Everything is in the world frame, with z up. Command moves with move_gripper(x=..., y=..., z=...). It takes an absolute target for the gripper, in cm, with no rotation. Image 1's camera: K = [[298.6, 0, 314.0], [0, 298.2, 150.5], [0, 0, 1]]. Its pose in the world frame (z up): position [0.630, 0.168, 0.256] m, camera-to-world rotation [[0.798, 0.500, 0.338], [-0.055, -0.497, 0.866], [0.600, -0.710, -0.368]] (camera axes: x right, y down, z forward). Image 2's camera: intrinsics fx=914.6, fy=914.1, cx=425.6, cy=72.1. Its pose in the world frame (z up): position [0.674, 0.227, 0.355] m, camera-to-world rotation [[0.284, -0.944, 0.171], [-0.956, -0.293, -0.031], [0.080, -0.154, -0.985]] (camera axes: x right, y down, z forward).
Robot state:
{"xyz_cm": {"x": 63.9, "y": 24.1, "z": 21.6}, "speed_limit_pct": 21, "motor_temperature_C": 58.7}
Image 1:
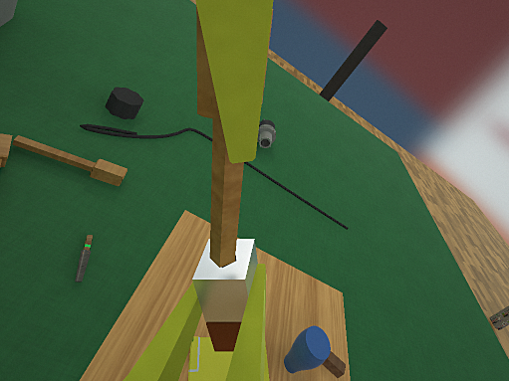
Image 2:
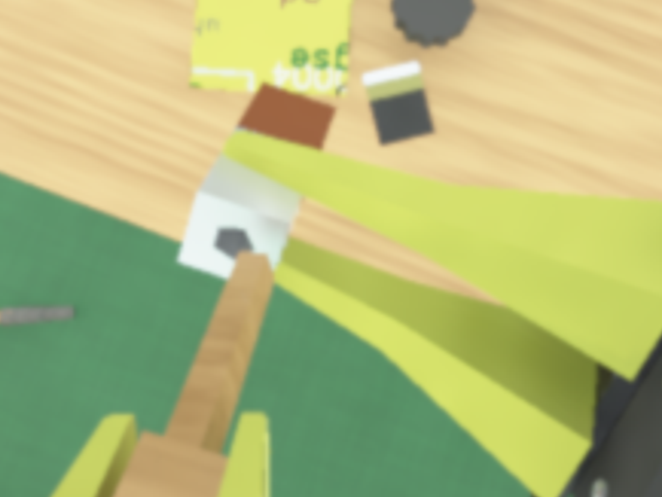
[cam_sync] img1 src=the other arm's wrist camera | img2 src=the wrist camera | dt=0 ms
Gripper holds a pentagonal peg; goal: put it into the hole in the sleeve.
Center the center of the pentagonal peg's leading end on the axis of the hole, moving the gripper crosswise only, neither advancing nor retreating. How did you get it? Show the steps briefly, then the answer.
Now at {"x": 63.9, "y": 24.1, "z": 21.6}
Move by {"x": -0.1, "y": 0.6, "z": -0.1}
x: 63.9 - 0.1 = 63.8
y: 24.1 + 0.6 = 24.7
z: 21.6 - 0.1 = 21.5
Answer: move_gripper(x=63.8, y=24.7, z=21.5)
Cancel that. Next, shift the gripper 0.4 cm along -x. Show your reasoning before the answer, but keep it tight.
Now at {"x": 63.9, "y": 24.1, "z": 21.6}
Move by {"x": -0.4, "y": 0.0, "z": 0.0}
x: 63.9 - 0.4 = 63.5
y: 24.1 + 0.0 = 24.1
z: 21.6 + 0.0 = 21.6
Answer: move_gripper(x=63.5, y=24.1, z=21.6)
